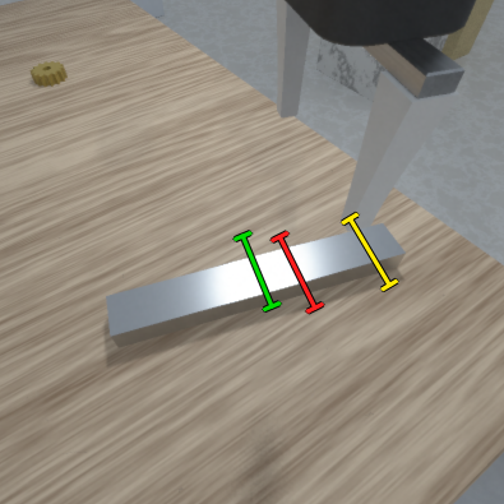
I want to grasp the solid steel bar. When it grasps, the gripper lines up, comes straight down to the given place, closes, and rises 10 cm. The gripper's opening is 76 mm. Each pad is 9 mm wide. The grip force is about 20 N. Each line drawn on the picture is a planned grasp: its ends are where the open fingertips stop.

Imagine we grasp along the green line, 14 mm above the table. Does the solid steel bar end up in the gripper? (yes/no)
yes
